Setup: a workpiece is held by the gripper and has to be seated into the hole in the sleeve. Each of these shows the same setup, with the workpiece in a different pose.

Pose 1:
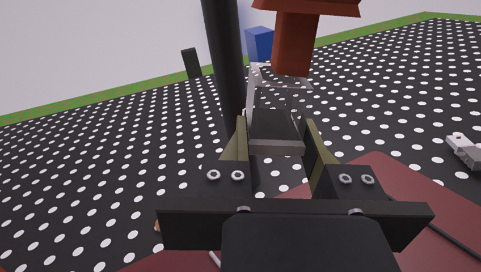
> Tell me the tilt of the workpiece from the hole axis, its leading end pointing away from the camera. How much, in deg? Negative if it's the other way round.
-4
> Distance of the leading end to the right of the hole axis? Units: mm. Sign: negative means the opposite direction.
3.7
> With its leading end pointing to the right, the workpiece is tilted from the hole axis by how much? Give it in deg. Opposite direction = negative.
1
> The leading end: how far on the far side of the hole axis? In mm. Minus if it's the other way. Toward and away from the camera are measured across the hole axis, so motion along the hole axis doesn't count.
0.8
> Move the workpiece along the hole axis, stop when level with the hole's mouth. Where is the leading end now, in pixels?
[286, 74]
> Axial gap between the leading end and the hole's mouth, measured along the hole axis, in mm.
1.6 mm

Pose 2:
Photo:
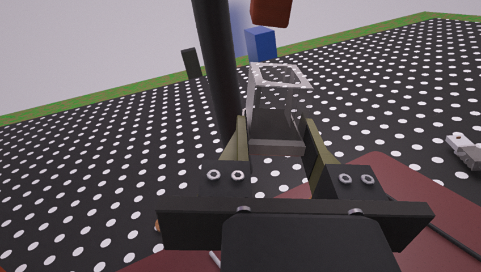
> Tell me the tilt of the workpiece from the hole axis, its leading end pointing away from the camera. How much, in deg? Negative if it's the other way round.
6
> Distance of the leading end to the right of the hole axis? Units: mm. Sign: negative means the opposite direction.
-7.8
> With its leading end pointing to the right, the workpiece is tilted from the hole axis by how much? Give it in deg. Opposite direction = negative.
-1
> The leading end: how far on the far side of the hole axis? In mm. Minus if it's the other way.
-1.3
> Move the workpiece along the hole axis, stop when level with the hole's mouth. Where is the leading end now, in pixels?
[261, 72]
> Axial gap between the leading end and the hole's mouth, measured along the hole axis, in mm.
22.0 mm

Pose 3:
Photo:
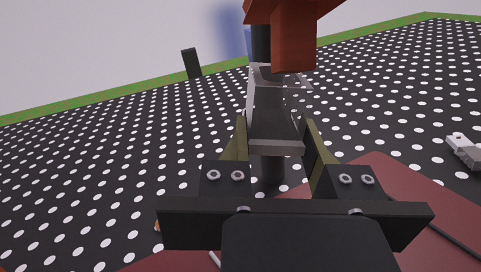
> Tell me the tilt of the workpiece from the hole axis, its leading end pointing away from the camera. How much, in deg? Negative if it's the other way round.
-20
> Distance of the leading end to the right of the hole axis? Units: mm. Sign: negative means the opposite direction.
5.3
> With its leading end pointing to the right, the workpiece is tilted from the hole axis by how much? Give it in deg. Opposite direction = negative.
9
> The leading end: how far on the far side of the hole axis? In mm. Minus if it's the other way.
-8.3
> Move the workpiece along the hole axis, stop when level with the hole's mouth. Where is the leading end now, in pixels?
[289, 81]
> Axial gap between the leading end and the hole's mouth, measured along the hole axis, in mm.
3.9 mm

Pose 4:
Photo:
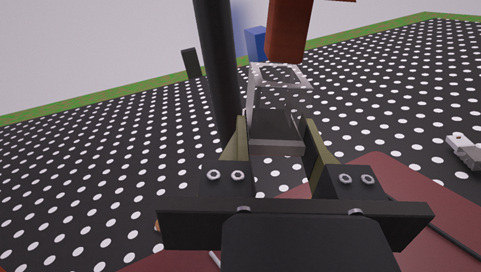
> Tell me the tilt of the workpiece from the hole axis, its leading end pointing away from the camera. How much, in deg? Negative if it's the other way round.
0
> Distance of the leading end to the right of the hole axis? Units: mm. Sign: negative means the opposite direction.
0.0
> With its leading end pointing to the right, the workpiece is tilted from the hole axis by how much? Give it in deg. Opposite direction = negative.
0
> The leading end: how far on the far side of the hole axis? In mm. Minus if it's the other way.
0.0
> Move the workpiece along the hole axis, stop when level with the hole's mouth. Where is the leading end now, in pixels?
[278, 73]
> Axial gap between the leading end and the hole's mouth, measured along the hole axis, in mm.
7.7 mm

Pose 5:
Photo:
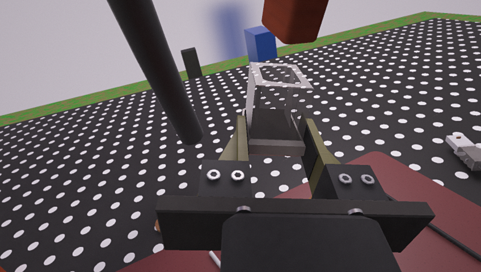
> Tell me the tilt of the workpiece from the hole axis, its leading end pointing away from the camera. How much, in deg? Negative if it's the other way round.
17
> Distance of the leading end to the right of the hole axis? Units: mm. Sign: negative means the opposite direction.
0.5
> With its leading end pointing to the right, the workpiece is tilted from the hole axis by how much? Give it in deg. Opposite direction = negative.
-4
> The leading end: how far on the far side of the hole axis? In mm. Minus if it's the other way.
-5.5
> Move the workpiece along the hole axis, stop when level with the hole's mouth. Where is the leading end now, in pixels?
[279, 77]
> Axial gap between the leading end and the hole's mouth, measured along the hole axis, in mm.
19.2 mm

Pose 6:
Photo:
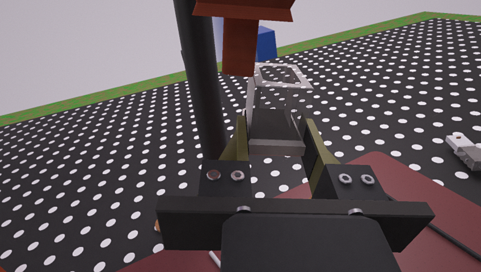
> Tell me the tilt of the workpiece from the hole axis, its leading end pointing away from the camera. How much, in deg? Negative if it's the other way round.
0
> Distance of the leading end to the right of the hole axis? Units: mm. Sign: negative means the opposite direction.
-18.9
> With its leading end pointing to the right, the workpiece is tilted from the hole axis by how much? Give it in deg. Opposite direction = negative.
0
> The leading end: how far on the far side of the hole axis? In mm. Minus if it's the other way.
0.9
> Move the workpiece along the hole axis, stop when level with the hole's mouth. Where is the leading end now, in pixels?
[237, 69]
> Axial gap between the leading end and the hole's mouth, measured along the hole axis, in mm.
0.1 mm

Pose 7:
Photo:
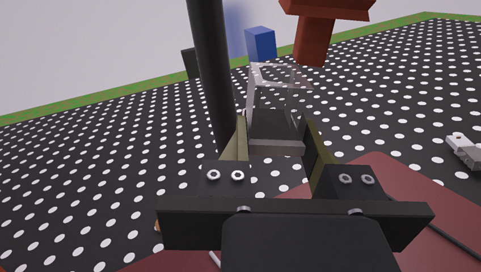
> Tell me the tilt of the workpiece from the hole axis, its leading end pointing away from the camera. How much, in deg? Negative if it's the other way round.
2
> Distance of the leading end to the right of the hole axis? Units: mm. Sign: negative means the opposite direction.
12.2
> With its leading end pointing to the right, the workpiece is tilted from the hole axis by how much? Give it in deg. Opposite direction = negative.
-1
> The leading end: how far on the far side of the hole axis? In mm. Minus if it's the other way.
27.0
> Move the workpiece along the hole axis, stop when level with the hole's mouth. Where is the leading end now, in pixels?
[306, 61]
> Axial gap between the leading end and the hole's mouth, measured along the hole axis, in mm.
1.0 mm

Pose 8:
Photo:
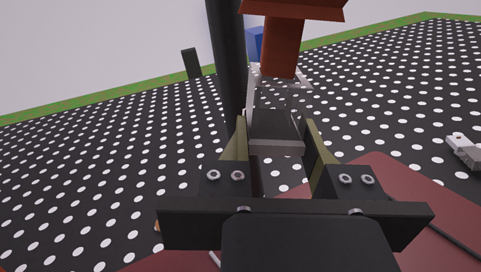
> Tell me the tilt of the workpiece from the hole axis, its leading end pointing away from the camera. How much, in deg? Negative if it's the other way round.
1
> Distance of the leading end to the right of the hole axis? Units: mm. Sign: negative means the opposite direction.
-1.5
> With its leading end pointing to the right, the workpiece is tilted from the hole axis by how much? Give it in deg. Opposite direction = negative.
0
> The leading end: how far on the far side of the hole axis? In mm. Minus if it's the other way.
-3.0
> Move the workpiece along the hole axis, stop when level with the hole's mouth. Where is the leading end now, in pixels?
[274, 75]
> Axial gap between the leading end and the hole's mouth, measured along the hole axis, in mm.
2.4 mm
